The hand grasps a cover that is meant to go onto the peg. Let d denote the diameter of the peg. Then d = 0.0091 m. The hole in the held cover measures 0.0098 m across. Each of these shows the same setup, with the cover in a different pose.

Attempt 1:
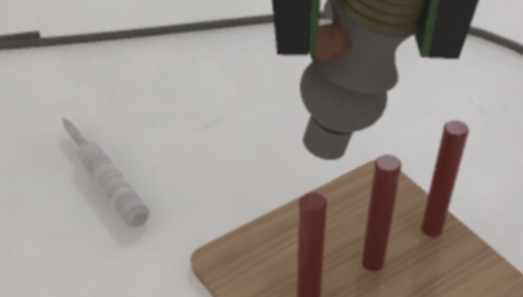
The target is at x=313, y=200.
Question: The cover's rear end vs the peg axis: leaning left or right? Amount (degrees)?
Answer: 14° right

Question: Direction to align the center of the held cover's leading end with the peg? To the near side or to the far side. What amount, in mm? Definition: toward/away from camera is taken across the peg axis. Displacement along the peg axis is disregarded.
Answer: 0.3 mm to the near side

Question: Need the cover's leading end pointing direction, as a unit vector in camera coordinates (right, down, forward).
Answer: [-0.27, 0.57, 0.77]

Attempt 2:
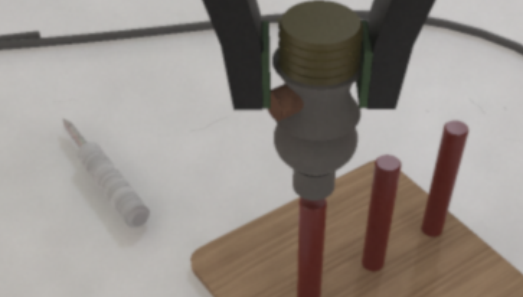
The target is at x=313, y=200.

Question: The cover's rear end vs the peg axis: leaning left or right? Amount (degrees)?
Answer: 0°

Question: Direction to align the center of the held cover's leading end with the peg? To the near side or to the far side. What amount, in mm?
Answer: 0.0 mm

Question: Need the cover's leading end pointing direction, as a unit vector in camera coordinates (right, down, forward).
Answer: [-0.02, 0.58, 0.81]

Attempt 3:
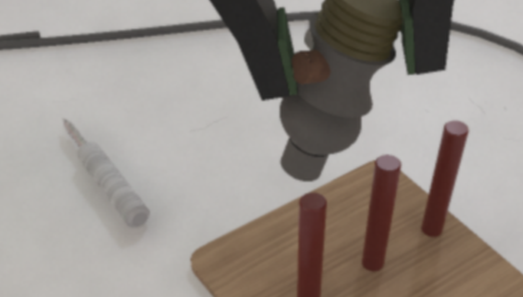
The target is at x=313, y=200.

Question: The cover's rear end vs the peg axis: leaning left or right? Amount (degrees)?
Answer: 17° right

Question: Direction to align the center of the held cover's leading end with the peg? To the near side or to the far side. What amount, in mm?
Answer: 1.8 mm to the near side

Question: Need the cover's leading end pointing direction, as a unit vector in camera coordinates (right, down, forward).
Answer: [-0.32, 0.62, 0.72]

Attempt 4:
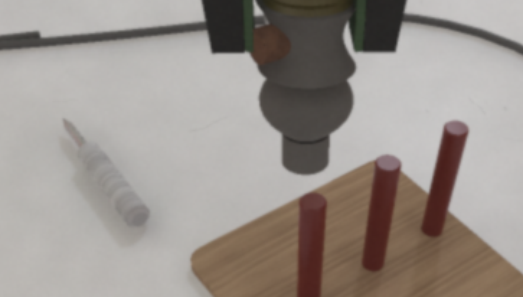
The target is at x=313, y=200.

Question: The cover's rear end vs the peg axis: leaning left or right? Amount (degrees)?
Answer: 1° left

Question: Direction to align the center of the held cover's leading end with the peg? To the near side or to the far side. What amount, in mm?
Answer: 12.8 mm to the far side

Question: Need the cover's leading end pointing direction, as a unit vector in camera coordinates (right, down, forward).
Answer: [-0.01, 0.70, 0.71]

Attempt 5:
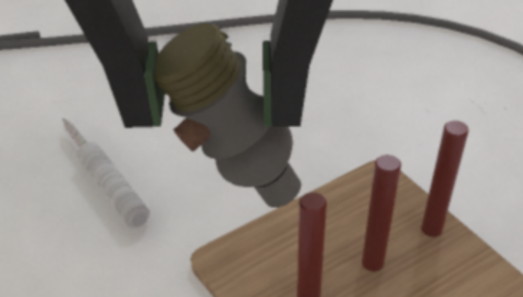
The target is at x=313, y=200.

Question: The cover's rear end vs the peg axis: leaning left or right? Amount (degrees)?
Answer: 28° left

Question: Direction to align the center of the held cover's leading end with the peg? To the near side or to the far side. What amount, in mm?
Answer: 0.7 mm to the far side

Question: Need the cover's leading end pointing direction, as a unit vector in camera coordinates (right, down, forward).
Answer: [0.45, 0.53, 0.72]

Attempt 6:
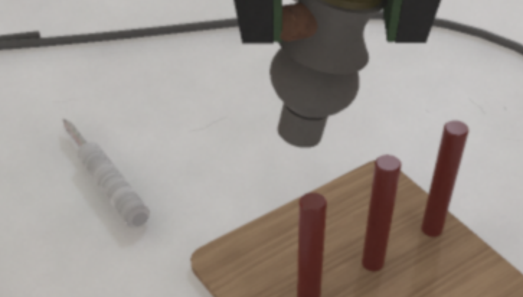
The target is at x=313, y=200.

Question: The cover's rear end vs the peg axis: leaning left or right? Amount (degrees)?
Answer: 12° right

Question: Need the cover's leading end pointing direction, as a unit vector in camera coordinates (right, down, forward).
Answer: [-0.23, 0.61, 0.76]

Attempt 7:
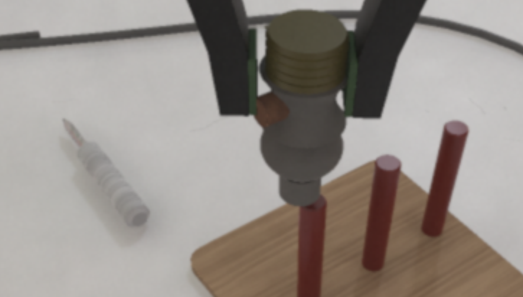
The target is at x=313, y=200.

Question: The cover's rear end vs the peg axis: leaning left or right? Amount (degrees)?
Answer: 1° right

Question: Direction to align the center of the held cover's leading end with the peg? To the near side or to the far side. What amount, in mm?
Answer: 0.4 mm to the far side

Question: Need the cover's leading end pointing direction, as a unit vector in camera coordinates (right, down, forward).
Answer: [-0.04, 0.59, 0.81]

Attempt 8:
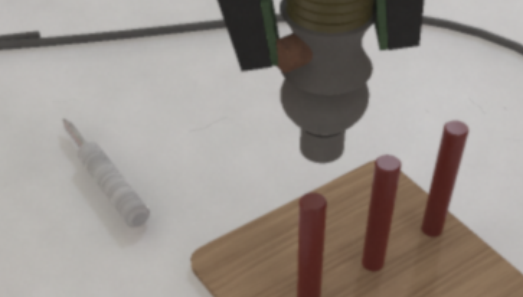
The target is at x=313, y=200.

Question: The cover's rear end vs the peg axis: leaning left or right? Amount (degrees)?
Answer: 0°

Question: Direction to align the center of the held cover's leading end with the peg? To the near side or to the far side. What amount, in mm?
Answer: 0.9 mm to the near side

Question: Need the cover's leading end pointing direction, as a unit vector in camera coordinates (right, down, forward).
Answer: [-0.02, 0.58, 0.81]
